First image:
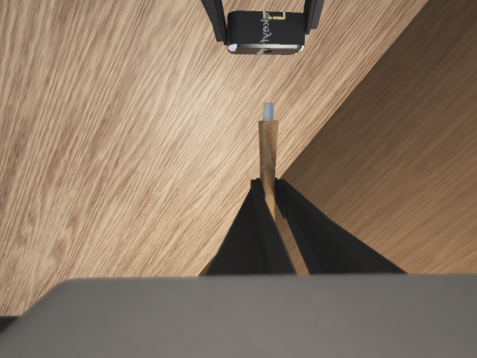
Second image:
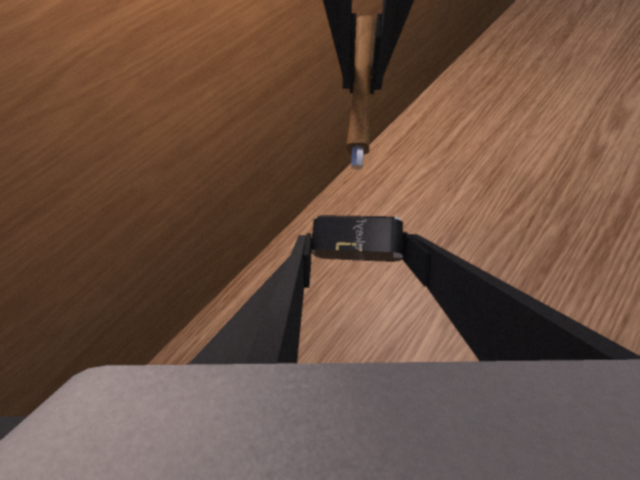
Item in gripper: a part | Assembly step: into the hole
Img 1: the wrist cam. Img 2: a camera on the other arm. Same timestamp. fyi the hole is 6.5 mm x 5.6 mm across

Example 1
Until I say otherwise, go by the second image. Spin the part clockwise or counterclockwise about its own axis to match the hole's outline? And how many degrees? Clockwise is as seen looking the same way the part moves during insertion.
Unclear from this view: somewhere between 6° clockwise and 31° counterclockwise. I'd look again from closer, or from another side.
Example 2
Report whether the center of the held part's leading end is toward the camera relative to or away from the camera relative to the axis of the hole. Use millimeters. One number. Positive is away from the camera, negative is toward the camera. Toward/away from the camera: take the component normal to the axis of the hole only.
-1.6
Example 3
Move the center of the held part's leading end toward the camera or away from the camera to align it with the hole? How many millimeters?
Away, 1.6 mm
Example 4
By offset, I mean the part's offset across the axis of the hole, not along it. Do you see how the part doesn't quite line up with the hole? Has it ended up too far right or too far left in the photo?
It's ended up too far left.
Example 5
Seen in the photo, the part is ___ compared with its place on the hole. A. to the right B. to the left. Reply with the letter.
B
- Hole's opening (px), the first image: (267, 51)
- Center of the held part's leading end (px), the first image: (268, 102)
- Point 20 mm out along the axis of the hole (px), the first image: (266, 90)
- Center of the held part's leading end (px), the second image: (356, 167)
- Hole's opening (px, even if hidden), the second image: (356, 221)
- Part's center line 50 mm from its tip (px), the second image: (362, 77)
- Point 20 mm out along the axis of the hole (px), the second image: (358, 181)
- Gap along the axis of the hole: 26.4 mm
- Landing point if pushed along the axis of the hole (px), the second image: (353, 220)
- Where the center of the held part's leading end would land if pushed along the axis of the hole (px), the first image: (269, 50)
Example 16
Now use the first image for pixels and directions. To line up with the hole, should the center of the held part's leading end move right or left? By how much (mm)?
Left, 1.3 mm
